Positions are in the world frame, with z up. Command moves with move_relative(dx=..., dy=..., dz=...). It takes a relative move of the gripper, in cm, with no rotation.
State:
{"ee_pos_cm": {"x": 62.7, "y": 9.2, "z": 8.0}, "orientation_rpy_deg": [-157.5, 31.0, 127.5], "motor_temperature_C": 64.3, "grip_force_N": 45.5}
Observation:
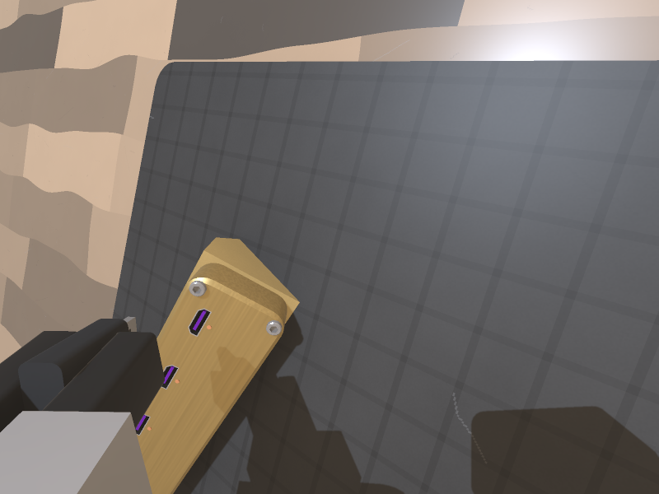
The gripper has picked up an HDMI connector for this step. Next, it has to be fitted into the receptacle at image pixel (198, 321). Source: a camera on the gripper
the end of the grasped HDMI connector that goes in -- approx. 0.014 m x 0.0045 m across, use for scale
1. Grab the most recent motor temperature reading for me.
64.3 C
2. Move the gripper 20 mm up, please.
move_relative(dx=0.0, dy=0.0, dz=2.0)
